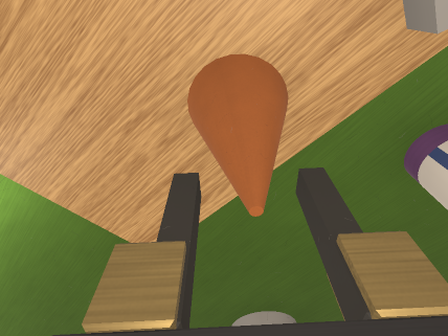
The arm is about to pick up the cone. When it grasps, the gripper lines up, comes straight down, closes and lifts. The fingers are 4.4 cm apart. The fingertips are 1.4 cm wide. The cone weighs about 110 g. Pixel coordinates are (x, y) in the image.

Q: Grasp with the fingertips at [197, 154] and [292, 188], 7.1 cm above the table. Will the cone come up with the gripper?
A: Yes
